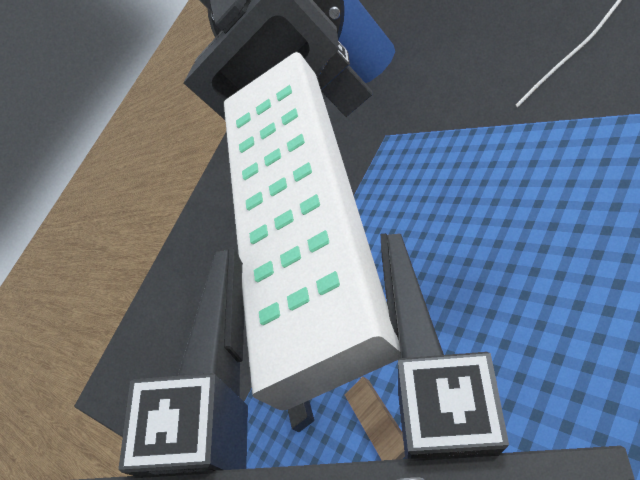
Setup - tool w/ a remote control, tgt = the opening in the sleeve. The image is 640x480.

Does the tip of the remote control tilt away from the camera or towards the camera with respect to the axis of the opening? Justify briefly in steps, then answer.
Tip at (269, 90)
50 mm back along its center line: (290, 192)
If it were straight, that would be at (256, 163)
The difference has a component of 24.2 px away from the camera
At about 3.28 px/mm, that's 24.2 / 3.28 = 7.4 mm
Its back end leans asin(7.4 / 50) = 9° that way, so its tip points towards the camera
Final answer: Towards
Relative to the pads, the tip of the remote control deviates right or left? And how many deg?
9° left
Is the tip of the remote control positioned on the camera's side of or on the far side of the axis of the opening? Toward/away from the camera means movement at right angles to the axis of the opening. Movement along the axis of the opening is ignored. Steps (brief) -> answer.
Tip at (269, 90), opening at (259, 66)
Gap along the axis ≈ 11.3 mm
Pushed straight in, it lands at (272, 78)
Its miss has a component of 7.8 px away from the camera
Scale that way ≈ 2.82 px/mm
Offset = 7.8 / 2.82 = 2.8 mm
Final answer: Far side
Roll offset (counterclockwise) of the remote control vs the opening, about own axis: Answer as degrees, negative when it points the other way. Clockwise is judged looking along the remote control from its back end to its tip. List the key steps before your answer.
Across its tip, its midline runs from (233, 114) to (308, 64)
Matched to the opening, that would run from (238, 119) to (303, 58)
So it's rolled about 10° clockwise
Final answer: -10
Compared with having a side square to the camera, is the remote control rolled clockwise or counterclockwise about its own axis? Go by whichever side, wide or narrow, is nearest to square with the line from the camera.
Counterclockwise
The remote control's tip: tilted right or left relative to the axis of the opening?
Left
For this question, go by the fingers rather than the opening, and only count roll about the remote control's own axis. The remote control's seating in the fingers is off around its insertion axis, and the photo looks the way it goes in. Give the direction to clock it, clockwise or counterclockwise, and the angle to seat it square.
clockwise, 24°
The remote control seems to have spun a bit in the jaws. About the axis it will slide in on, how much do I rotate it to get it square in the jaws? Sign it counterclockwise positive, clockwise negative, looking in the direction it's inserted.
-24°
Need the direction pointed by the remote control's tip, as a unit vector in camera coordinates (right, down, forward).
[-0.17, -0.74, 0.65]
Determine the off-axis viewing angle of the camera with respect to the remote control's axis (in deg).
33
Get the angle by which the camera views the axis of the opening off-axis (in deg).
20
